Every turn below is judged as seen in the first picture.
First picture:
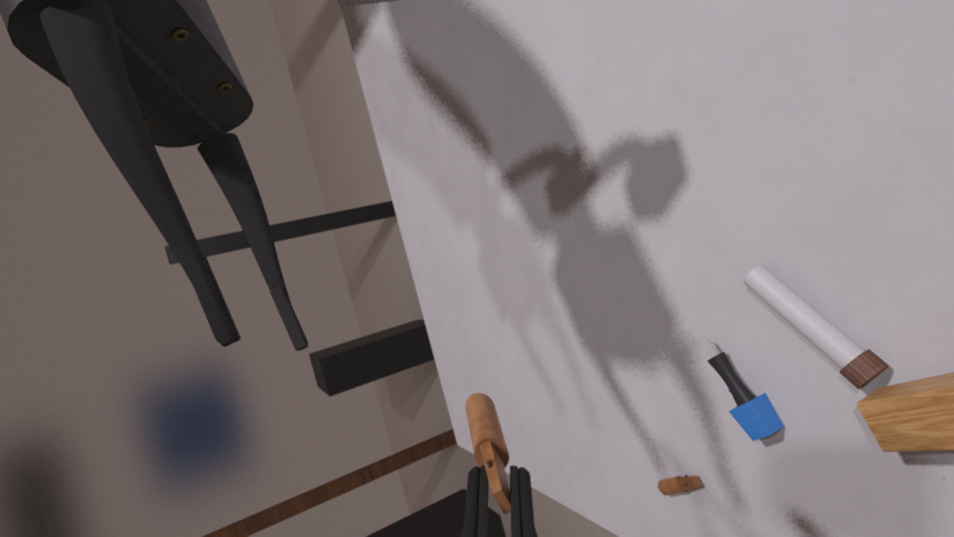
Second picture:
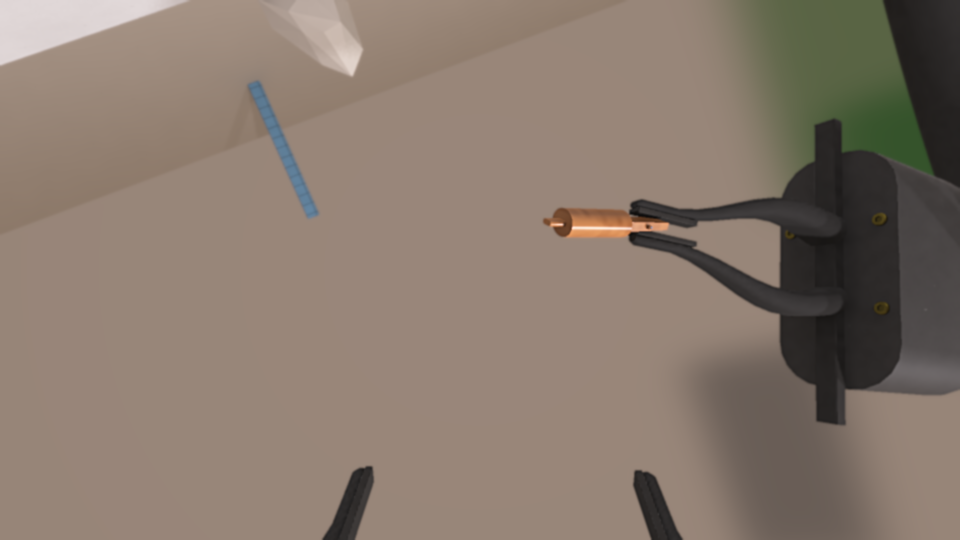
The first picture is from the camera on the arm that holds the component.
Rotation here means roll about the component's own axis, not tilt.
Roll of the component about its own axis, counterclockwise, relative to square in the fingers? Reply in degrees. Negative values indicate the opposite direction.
25
